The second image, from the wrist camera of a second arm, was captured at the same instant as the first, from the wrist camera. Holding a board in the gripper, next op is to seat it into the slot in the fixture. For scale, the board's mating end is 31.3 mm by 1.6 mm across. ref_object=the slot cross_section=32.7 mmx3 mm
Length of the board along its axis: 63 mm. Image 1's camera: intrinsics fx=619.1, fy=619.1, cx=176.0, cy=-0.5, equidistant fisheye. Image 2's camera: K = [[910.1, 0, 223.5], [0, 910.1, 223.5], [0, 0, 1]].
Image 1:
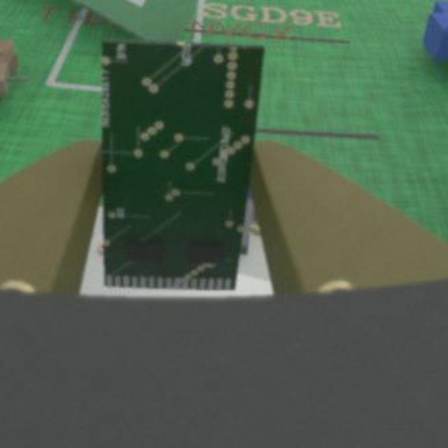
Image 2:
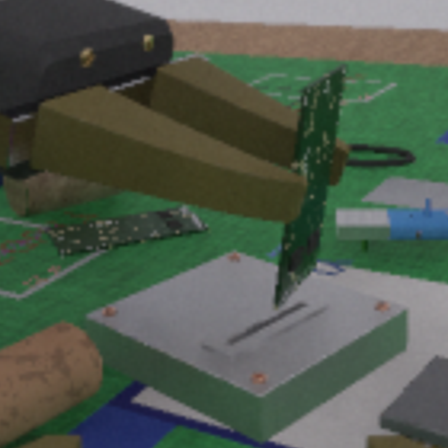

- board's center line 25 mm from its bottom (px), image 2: (306, 208)
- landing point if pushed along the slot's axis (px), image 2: (295, 316)

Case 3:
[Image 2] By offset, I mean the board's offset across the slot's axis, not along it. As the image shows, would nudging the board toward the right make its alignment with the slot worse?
Yes
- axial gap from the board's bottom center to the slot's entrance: 0.0094 m
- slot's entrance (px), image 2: (266, 322)

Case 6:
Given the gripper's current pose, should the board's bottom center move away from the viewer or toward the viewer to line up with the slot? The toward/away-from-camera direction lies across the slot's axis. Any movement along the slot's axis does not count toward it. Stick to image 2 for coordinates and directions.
toward
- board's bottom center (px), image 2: (295, 287)
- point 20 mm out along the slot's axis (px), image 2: (264, 258)
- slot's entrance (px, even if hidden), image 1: (194, 332)

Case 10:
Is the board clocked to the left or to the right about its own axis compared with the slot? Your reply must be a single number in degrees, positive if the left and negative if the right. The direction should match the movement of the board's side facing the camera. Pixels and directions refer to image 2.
-19.4

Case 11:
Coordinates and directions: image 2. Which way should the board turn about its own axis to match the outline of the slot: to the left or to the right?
left
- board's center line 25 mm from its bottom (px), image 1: (174, 205)
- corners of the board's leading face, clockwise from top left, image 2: (311, 266), (316, 267), (277, 310), (272, 309)

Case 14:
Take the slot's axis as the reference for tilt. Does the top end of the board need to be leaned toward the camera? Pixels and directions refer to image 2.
No

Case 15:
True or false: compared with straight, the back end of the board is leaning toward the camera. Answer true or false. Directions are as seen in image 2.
true
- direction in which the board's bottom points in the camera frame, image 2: [-0.10, 0.91, 0.41]
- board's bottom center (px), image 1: (169, 287)
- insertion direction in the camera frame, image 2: [0.04, 0.94, 0.35]
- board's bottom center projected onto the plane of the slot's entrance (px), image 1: (168, 309)

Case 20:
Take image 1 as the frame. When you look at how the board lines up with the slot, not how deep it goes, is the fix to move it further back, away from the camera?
No

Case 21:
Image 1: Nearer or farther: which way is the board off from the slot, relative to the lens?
Farther
